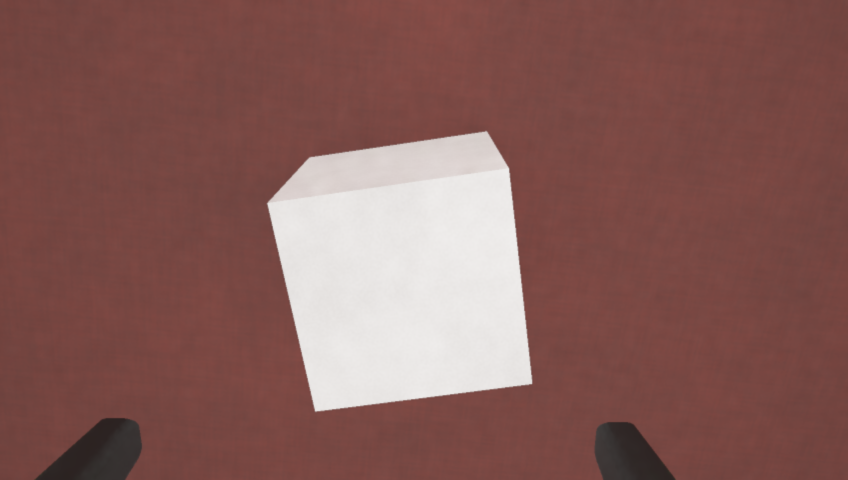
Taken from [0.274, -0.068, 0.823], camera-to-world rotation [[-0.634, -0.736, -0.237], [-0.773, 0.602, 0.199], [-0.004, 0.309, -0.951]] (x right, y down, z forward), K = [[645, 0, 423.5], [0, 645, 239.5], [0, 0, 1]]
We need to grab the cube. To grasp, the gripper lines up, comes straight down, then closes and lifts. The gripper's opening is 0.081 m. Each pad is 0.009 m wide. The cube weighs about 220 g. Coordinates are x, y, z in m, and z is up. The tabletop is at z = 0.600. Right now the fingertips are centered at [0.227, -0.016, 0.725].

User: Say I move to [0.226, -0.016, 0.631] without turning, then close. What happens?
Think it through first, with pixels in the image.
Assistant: Open fingertips: [269, 260] and [524, 262]
Their height above the table: 0.031 m
Way in: clear.
The fingers overlap it by 0.032 m from their tips.
Width at the pads: 0.063 m
Once gripped, the pads press on it about 10° from head-on.
Weight: about 220 g
Center of mass: [408, 258], 0.001 m horizontally from the middle of where it's gripped
The pads can hold that.
Answer: It's held firmly, and lifts cleanly.
